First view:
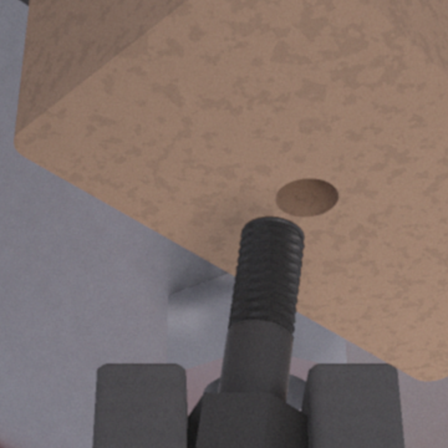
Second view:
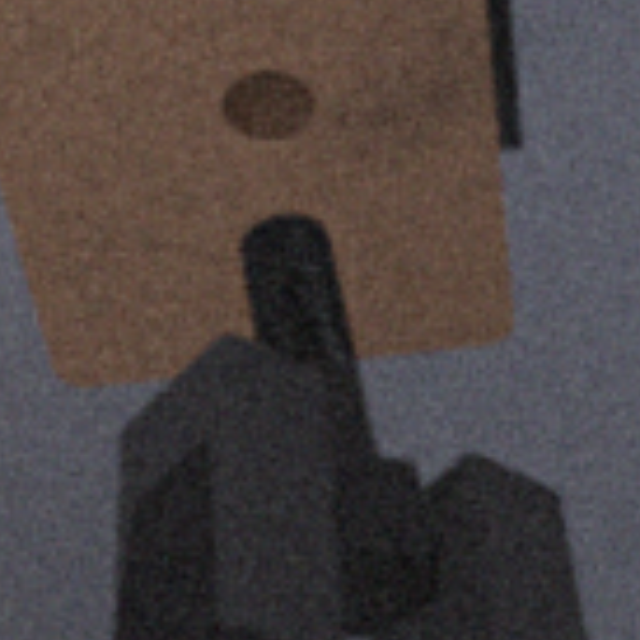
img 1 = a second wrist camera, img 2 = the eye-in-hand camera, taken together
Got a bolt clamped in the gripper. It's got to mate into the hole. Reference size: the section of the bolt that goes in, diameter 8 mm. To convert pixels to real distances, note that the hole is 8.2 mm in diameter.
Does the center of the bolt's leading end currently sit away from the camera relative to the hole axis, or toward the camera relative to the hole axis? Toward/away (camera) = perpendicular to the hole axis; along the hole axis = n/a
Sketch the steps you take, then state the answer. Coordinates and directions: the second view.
The second view: tip at (283,241), hole at (268,106)
The first view: tip at (273,233), hole at (306,198)
Let g be the gap along the axis, d the offset away from the second view's camera, and s the offset to the right in the second view
s ≈ 0.6 mm
In the second view it looks 11.3 mm out along the axis: 0.68 g + 0.73 d = 11.3
In the first view it looks 3.9 mm out along the axis: 0.8 g - 0.51 d + 0.32 s = 3.9
Solving: g = 9.1 mm, d = 7.0 mm
Final answer: Away
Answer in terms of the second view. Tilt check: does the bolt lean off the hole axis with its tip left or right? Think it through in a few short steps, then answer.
Tip at (283,241)
30 mm back along its center line: (350,572)
If it were straight, that would be at (302,559)
The difference has a component of 48.2 px right
At about 13.96 px/mm, that's 48.2 / 13.96 = 3.5 mm
Its rear end leans asin(3.5 / 30) = 7° that way, so its tip points left
Final answer: Left
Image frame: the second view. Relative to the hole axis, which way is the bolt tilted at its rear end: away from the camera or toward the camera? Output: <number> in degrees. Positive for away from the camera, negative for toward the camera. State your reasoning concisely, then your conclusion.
Tip at (283,241)
30 mm back along its center line: (350,572)
If it were straight, that would be at (302,559)
The difference has a component of 18.6 px away from the camera
At about 8.57 px/mm, that's 18.6 / 8.57 = 2.2 mm
Its rear end leans asin(2.2 / 30) = 4° that way, so its tip points toward the camera
Final answer: 4
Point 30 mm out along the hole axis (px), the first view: (318,406)
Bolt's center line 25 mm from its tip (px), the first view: (249,420)
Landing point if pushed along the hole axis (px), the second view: (279,164)
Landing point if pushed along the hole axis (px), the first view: (271,173)
